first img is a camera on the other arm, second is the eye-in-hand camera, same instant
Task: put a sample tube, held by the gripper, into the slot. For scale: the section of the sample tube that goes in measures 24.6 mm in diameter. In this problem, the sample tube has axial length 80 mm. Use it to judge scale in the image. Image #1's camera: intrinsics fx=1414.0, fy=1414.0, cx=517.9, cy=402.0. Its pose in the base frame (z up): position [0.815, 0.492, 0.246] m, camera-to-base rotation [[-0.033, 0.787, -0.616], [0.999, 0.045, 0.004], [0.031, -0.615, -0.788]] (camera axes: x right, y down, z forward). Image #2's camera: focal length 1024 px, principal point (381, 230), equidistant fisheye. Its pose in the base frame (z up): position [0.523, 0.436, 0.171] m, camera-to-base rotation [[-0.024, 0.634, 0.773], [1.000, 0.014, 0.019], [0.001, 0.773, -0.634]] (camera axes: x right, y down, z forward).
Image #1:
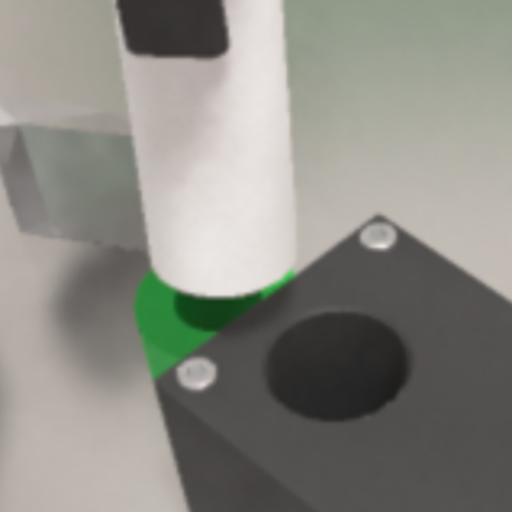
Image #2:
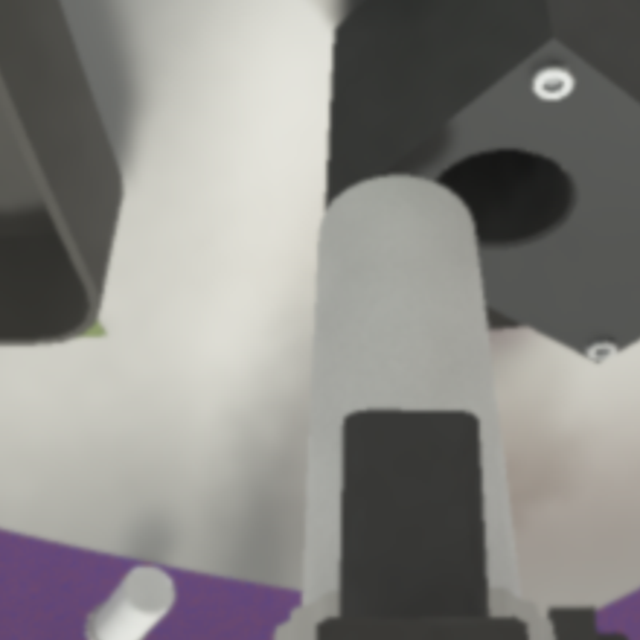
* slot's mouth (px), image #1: (337, 362)
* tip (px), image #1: (225, 258)
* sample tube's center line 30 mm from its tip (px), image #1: (209, 100)
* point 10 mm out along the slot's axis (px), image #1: (333, 324)
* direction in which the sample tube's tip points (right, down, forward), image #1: [-0.05, 0.76, 0.65]
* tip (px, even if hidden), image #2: (396, 235)
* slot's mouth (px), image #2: (501, 201)
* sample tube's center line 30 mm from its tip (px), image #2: (402, 375)
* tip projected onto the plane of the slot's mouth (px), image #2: (395, 163)
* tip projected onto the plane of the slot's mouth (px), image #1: (236, 318)
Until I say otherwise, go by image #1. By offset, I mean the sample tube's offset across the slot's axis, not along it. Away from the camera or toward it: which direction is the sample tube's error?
Away from the camera.
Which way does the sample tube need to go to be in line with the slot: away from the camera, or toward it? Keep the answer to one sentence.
It needs to go toward the camera.
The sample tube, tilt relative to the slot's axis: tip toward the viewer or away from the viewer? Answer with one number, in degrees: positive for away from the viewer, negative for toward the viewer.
-11.1
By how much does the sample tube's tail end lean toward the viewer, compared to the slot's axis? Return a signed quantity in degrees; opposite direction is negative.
-11.1
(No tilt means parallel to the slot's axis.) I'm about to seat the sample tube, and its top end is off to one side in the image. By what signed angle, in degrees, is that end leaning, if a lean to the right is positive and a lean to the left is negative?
3.4°
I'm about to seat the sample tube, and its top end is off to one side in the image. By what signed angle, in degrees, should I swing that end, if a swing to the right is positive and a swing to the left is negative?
-3.4°
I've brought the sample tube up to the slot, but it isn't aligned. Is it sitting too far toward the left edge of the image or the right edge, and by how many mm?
The left edge, 16 mm
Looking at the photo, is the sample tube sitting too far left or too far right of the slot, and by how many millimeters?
Too far left, 16 mm
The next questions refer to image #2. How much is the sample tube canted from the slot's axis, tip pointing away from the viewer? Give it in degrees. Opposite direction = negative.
11.5
